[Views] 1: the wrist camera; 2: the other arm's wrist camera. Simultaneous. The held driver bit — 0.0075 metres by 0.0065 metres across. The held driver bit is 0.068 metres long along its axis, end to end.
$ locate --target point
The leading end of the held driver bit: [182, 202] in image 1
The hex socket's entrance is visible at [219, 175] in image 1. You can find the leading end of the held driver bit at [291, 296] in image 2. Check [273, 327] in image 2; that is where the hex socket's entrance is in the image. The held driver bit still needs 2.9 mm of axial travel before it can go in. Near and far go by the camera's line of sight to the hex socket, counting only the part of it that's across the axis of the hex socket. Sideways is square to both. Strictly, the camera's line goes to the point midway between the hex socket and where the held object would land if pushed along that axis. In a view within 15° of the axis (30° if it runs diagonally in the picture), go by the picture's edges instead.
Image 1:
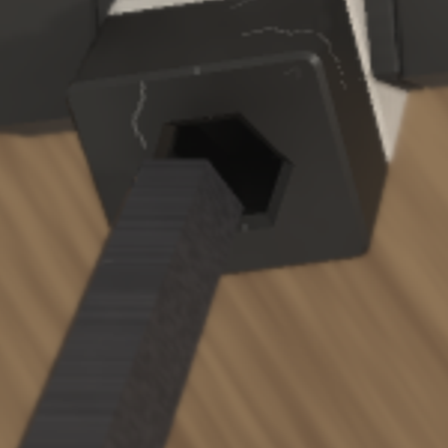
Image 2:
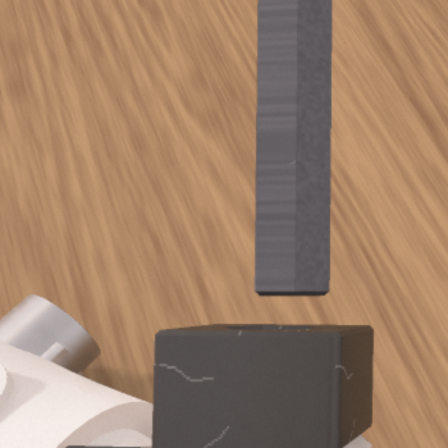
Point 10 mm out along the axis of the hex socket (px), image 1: [186, 262]
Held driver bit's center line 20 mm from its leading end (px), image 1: [109, 399]
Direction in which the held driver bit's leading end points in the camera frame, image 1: [0.01, -0.51, 0.86]
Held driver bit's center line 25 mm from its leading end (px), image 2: [294, 29]
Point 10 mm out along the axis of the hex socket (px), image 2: [275, 219]
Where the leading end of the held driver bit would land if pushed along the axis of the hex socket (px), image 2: [291, 327]
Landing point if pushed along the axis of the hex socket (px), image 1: [192, 178]
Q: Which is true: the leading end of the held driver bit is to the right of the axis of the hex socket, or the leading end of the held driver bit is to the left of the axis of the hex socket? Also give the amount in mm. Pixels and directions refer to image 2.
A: Right, 2 mm
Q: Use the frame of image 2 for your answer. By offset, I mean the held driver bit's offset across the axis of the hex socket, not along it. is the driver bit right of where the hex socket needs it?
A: yes
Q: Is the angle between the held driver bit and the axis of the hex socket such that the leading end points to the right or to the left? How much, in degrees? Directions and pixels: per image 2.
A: Right, 1°
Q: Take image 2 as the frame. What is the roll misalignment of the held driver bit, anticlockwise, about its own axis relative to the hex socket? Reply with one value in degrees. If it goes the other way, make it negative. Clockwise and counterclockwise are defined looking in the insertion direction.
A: -10
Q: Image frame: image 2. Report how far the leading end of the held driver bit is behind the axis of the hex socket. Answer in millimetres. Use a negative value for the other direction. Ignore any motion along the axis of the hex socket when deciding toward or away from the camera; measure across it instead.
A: -1
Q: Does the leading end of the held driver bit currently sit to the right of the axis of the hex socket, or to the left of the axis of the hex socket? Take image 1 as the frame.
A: Left
